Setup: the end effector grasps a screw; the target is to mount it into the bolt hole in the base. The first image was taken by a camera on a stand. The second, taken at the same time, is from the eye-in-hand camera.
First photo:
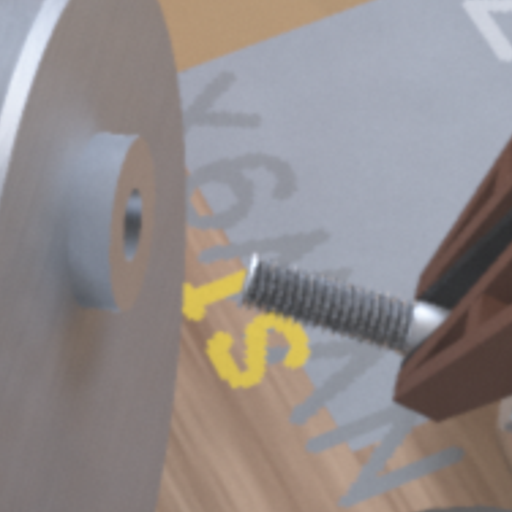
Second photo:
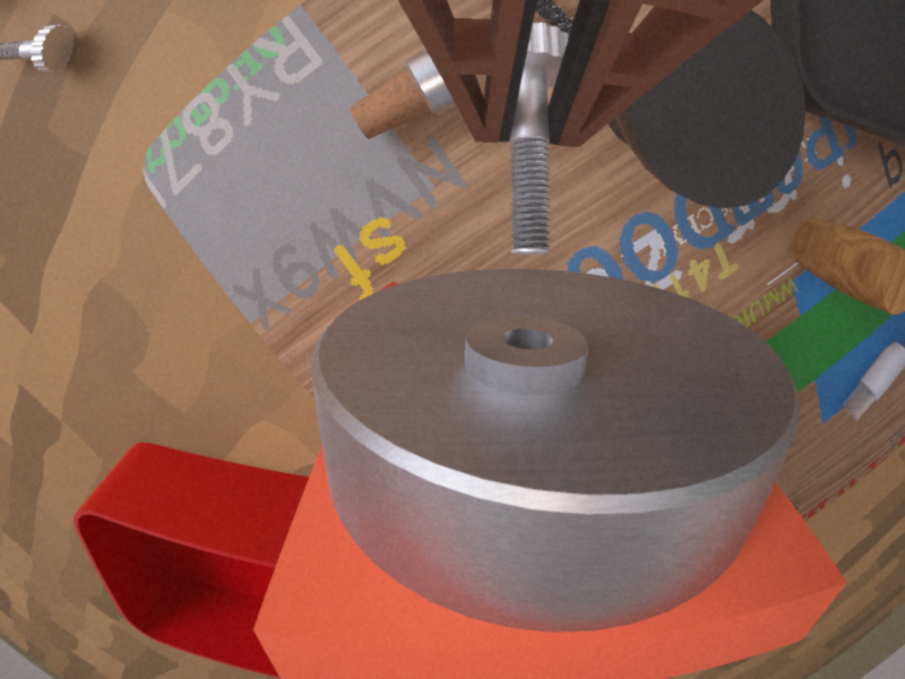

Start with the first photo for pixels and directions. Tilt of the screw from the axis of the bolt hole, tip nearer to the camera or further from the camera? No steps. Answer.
Nearer
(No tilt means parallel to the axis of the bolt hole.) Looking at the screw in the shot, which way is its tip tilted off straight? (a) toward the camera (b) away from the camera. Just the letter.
a
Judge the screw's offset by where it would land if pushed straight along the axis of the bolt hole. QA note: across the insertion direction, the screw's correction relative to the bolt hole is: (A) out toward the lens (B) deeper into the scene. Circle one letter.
A
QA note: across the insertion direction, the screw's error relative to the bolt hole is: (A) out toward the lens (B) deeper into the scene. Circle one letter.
B
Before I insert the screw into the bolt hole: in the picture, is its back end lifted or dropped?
Dropped
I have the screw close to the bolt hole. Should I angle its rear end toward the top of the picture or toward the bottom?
Top
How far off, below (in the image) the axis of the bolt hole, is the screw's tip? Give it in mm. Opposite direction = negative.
5.9
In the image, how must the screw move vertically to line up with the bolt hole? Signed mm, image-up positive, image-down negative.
+5.9 mm
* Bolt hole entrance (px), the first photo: (132, 224)
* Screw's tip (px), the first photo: (245, 280)
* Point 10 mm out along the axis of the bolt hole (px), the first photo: (208, 231)
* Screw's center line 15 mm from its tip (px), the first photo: (354, 312)
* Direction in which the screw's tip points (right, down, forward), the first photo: [-0.95, -0.28, -0.13]
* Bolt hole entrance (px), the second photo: (527, 338)
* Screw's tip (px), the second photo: (530, 253)
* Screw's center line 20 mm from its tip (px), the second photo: (530, 153)
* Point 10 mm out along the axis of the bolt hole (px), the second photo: (531, 287)
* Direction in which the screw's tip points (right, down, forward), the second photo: [-0.01, 1.00, 0.07]
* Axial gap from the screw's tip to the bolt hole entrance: 14.2 mm
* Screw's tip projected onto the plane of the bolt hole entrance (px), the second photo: (526, 321)
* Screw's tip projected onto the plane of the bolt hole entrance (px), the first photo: (139, 270)
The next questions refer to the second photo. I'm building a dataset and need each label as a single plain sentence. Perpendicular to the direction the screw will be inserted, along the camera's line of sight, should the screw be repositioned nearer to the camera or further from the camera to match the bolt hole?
It should be repositioned nearer to the camera.
